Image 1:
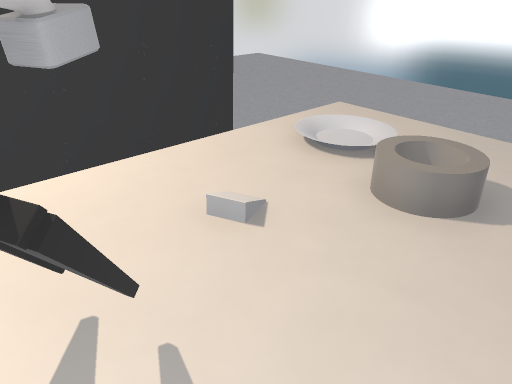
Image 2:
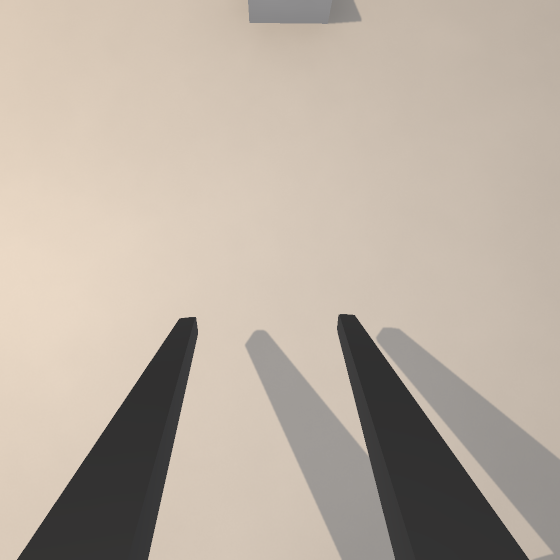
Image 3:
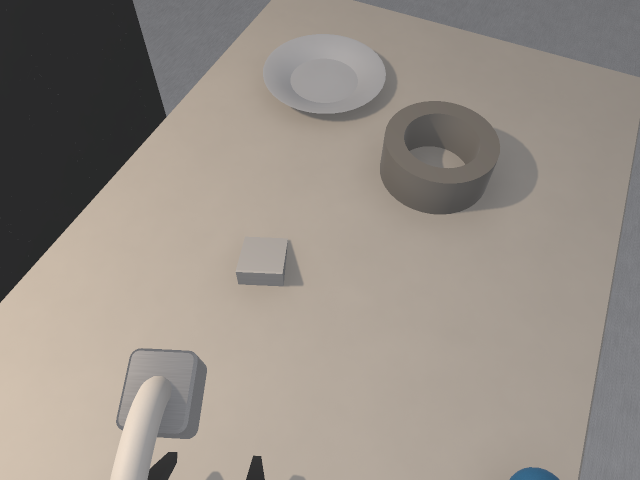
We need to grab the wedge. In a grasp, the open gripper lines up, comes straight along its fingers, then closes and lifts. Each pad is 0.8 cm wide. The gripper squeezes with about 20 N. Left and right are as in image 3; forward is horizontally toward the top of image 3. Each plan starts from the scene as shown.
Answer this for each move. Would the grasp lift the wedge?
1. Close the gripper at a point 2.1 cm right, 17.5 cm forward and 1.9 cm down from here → Yes
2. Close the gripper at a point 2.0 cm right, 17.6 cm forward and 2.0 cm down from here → Yes
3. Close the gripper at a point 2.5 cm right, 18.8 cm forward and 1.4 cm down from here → No
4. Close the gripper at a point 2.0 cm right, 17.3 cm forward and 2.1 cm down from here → Yes
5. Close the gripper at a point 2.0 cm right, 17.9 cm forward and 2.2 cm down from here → Yes
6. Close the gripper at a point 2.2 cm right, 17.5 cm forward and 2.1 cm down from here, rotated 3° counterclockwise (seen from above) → Yes
